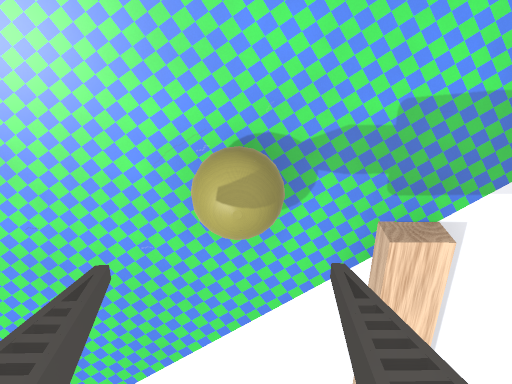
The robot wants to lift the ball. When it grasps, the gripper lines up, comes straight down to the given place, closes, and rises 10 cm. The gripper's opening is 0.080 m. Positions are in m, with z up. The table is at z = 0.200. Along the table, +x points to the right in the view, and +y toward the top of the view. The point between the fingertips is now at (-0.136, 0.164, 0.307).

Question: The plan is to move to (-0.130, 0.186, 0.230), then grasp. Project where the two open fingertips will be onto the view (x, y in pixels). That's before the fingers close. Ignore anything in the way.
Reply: (159, 144) and (318, 144)

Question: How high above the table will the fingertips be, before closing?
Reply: 0.030 m

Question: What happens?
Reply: The fingers miss it, and close on air.

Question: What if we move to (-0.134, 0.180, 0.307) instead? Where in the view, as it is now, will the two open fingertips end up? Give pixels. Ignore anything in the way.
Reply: (106, 232) and (337, 231)
